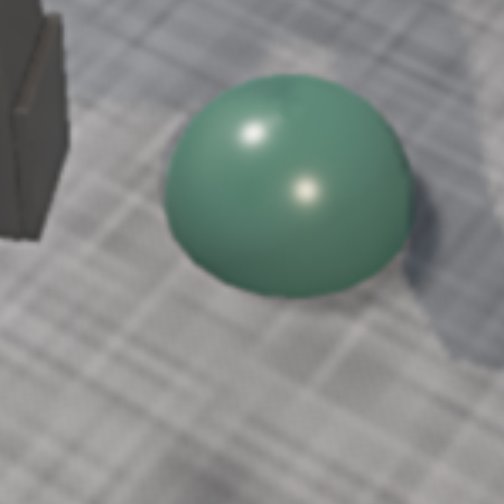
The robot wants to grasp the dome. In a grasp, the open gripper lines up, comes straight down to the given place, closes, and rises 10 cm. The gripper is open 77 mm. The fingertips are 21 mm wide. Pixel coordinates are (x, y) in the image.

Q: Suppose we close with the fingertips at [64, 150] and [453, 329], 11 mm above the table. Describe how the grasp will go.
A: It slips out of the fingers as they lift.
